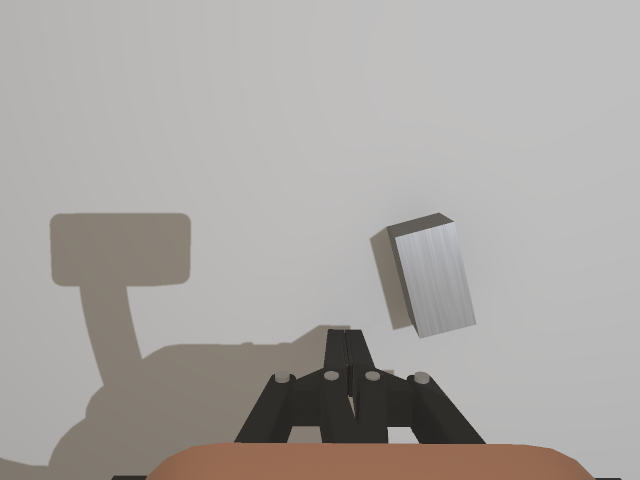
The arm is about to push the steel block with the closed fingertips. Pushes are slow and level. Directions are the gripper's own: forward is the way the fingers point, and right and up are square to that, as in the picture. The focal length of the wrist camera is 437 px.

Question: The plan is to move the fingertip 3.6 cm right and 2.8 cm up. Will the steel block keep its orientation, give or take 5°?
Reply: No.

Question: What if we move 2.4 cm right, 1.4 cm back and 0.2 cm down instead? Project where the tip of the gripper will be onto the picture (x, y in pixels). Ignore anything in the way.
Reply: (411, 365)

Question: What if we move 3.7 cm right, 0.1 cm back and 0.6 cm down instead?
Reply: (435, 358)

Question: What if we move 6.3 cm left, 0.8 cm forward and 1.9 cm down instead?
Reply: (196, 373)

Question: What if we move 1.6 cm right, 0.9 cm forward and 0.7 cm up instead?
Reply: (382, 319)
